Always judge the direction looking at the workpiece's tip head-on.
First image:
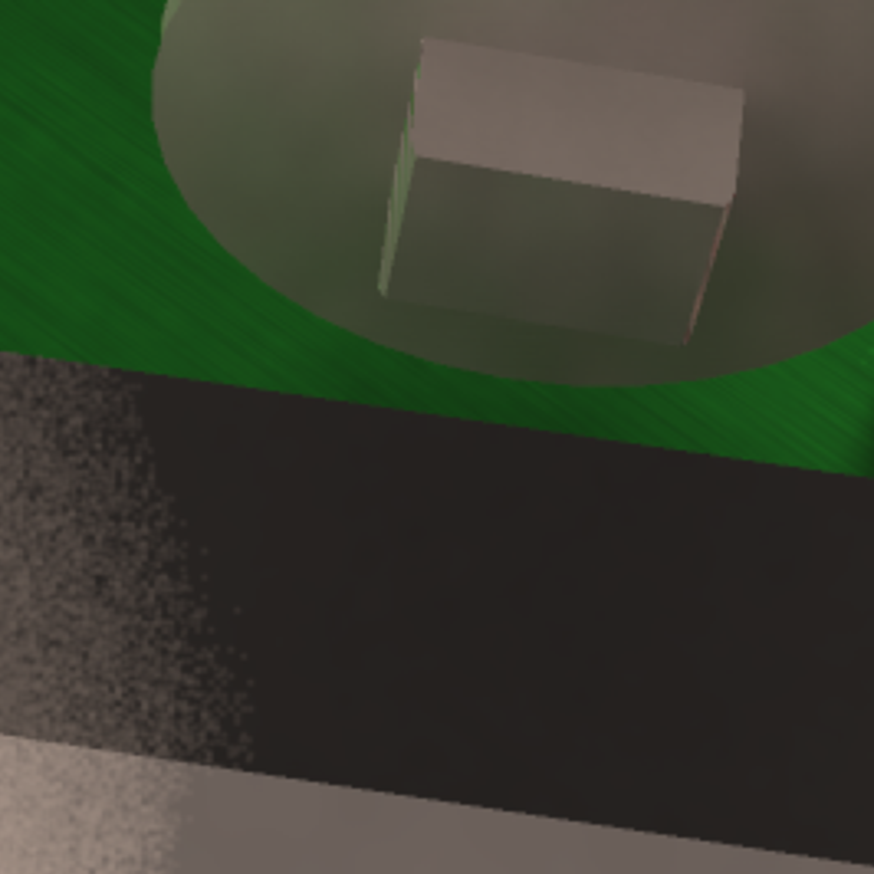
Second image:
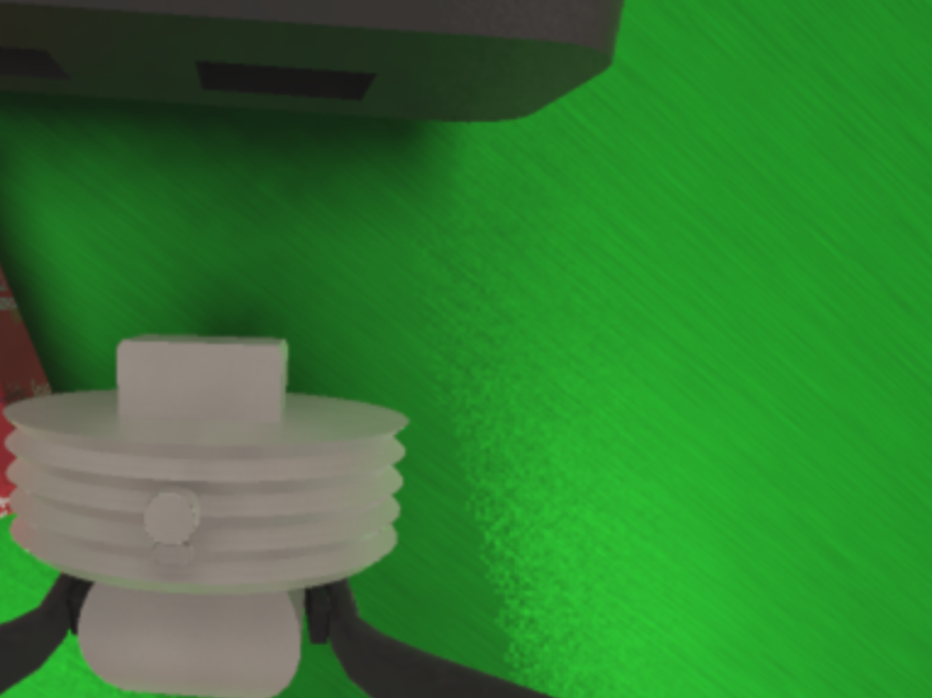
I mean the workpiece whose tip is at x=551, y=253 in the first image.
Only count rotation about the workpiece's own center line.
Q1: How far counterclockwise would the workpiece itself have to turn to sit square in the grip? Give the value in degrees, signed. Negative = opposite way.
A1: 5
